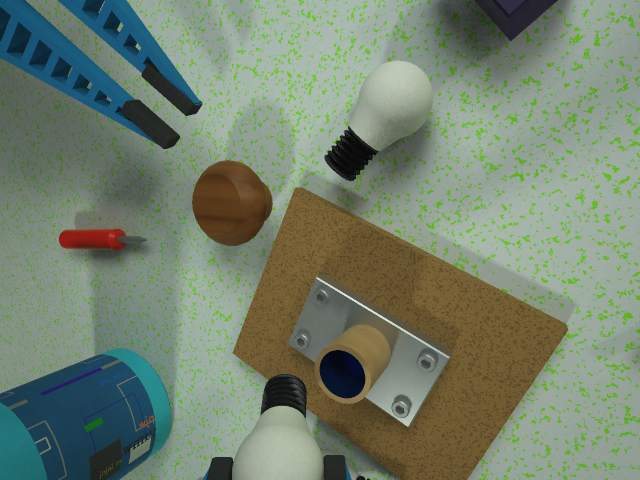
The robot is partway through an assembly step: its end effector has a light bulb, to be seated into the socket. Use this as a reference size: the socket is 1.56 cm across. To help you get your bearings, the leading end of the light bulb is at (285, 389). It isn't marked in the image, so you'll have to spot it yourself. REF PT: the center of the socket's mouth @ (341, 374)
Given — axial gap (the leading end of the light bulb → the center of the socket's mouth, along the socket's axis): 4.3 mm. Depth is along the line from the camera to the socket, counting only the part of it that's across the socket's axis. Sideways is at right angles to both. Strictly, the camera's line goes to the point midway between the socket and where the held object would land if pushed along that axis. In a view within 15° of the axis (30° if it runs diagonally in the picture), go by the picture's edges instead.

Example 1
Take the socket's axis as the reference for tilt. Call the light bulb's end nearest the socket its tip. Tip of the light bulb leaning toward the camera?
No

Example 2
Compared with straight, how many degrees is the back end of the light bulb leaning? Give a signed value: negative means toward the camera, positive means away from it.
-7°

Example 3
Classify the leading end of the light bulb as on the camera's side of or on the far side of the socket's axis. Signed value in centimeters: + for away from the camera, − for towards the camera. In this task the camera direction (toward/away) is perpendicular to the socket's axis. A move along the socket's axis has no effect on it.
1.74

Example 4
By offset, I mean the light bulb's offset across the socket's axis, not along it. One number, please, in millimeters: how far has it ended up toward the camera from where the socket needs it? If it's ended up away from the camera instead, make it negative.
-17.4 mm

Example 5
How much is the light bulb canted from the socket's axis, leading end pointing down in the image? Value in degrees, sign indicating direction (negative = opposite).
-30

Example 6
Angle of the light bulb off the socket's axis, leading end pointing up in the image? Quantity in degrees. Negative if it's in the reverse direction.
30

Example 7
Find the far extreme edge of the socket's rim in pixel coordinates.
(326, 387)

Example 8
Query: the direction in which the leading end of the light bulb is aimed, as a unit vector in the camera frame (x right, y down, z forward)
[-0.02, -0.38, 0.92]

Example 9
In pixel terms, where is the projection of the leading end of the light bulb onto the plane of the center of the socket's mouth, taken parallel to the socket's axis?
(292, 383)

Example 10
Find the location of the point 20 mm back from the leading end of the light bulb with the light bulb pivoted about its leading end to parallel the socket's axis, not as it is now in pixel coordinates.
(248, 421)
